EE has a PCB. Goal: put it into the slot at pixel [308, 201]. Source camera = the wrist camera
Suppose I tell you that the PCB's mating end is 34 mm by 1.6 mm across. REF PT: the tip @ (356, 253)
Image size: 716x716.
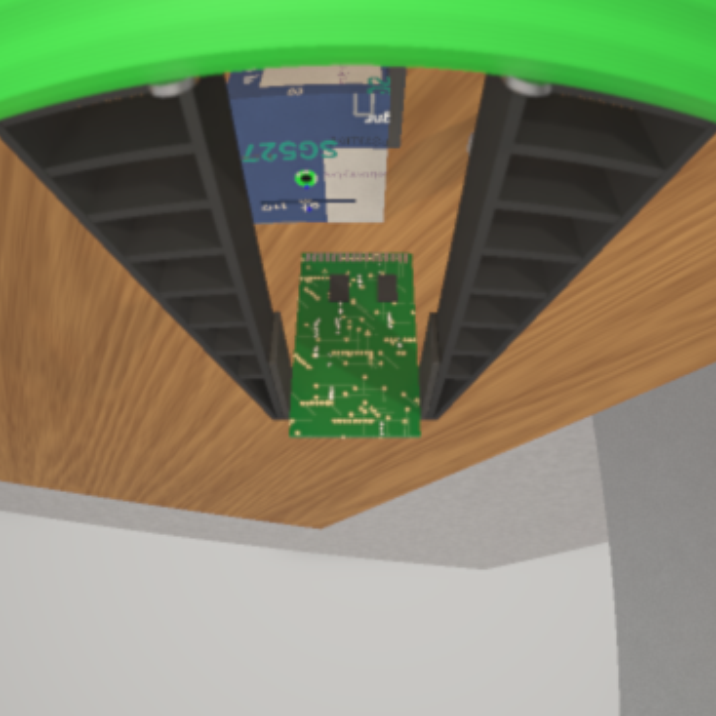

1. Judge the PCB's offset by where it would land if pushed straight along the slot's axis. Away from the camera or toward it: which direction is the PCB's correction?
Away from the camera.
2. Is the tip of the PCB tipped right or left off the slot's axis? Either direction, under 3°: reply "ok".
ok
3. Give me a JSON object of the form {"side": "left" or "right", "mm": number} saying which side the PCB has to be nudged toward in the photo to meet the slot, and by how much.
{"side": "left", "mm": 17.0}
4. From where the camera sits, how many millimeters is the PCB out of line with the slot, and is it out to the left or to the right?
17.0 mm, to the right
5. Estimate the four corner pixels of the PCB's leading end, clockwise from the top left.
(301, 252), (412, 252), (411, 256), (302, 255)
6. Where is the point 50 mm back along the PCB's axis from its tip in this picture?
(355, 394)
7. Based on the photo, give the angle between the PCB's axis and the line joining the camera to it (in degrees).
48°
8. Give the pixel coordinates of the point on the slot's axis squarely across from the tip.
(302, 272)
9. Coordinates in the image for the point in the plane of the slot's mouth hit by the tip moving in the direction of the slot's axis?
(358, 181)
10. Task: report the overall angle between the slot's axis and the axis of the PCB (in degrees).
0°
